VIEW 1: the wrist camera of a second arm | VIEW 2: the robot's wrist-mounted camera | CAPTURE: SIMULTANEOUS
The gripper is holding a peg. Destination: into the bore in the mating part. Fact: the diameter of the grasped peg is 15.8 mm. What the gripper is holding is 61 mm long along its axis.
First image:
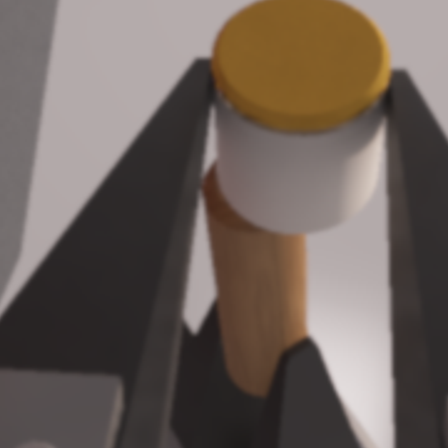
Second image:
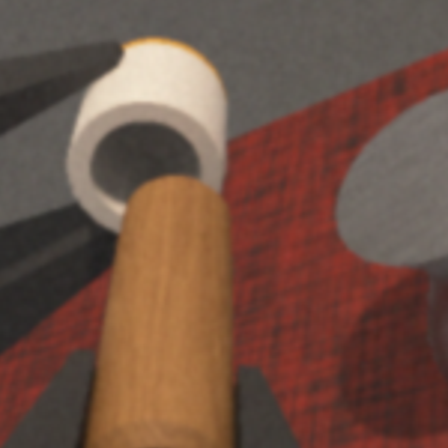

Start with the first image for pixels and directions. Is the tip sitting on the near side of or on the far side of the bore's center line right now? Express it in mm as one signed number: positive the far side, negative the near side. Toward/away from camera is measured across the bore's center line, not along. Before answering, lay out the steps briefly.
The first image: tip at (253, 178), bore at (297, 165)
The second image: tip at (177, 219), bore at (145, 171)
Let g be the gap along the axis, d the offset away from the first image's camera, and s the offset to the right in the first image
s ≈ -6.5 mm
In the first image it looks 2.1 mm out along the axis: 0.59 g - 0.8 d - 0.03 s = 2.1
In the second image it looks 5.6 mm across the axis (right is positive): 0.79 d - 0.61 s = 5.6
Solving: g = 6.0 mm, d = 2.1 mm
Final answer: 2.1
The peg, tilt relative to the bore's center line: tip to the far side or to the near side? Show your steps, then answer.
Tip at (253, 178)
50 mm back along its center line: (265, 333)
If it were straight, that would be at (255, 341)
The difference has a component of 8.7 px to the far side
At about 5.17 px/mm, that's 8.7 / 5.17 = 1.7 mm
Its tail end leans asin(1.7 / 50) = 2° that way, so its tip points to the near side
Final answer: Near side
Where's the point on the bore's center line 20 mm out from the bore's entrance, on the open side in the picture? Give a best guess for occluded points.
(294, 242)
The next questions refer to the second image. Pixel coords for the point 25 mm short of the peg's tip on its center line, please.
(170, 309)
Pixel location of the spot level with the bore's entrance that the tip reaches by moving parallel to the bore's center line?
(179, 200)
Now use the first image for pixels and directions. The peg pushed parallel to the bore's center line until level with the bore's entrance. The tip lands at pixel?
(252, 154)
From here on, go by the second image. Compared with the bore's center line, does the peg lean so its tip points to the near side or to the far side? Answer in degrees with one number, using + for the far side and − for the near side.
3
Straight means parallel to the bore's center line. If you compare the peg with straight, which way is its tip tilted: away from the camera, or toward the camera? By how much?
Away from the camera, 3 degrees
